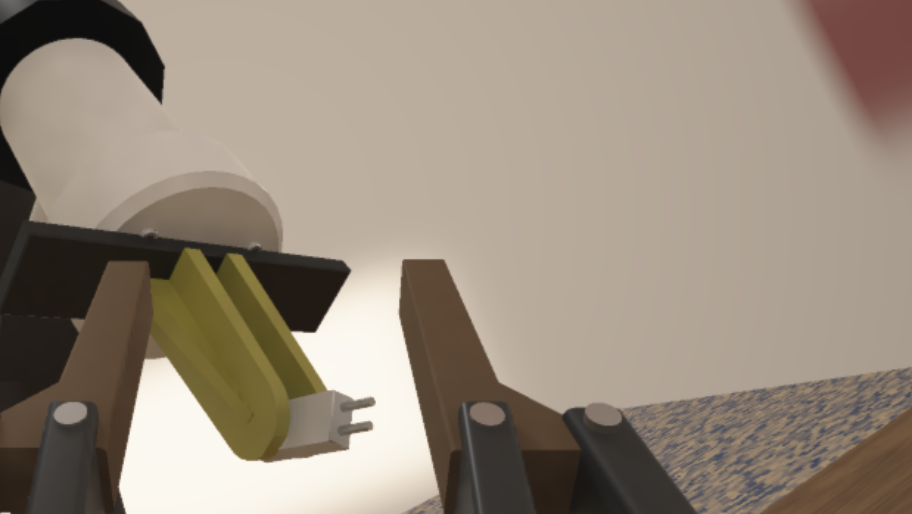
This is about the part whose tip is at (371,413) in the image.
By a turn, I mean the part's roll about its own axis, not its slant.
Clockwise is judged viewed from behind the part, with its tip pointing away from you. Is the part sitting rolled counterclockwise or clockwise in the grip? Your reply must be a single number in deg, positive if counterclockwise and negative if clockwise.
18

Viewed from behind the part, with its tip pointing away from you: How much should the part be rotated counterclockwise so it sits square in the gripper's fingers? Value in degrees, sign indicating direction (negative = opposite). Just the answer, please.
-18
